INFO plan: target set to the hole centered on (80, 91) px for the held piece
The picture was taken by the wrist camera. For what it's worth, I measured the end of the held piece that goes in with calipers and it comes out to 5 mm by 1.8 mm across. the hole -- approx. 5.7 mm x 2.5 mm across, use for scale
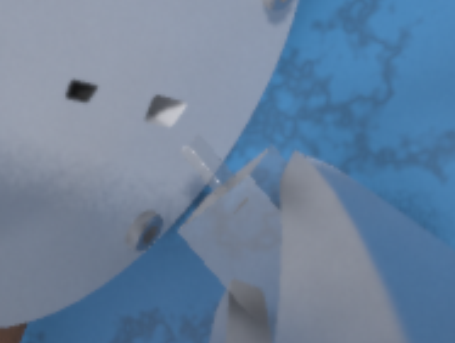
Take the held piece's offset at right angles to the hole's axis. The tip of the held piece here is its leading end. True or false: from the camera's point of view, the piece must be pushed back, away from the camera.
False
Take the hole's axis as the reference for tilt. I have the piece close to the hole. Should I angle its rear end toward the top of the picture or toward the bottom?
Top
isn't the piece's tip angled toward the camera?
yes
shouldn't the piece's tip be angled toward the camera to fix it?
no
